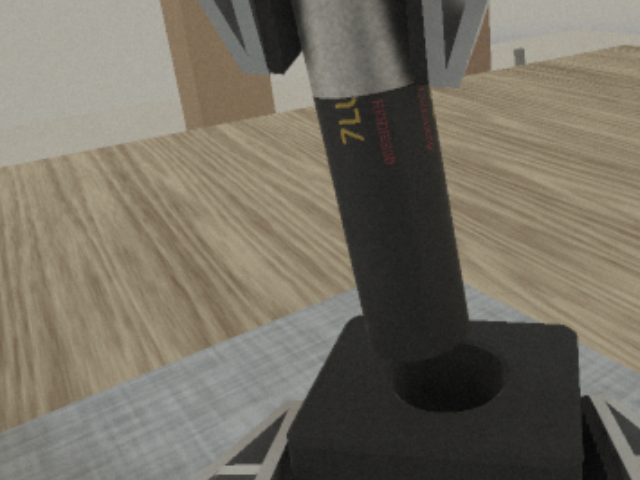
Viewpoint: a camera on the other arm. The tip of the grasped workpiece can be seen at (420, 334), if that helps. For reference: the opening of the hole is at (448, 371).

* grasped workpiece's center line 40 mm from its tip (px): (363, 48)
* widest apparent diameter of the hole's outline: 114 px
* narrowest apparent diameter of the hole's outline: 69 px
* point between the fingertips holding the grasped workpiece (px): (365, 53)
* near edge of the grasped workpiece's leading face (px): (420, 363)
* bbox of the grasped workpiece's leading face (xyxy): [370, 307, 470, 364]
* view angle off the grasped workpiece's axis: 59°
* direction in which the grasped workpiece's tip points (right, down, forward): [0.16, 0.93, 0.34]
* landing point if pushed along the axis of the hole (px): (423, 387)
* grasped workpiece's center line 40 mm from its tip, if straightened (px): (401, 45)
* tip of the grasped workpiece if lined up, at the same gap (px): (445, 319)

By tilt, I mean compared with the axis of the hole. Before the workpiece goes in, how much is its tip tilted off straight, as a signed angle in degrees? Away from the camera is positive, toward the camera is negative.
-2°

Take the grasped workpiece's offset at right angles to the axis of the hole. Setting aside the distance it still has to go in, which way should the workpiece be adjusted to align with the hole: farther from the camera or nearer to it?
Farther

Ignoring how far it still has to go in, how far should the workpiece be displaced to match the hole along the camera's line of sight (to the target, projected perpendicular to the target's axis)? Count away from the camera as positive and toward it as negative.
+3.4 mm
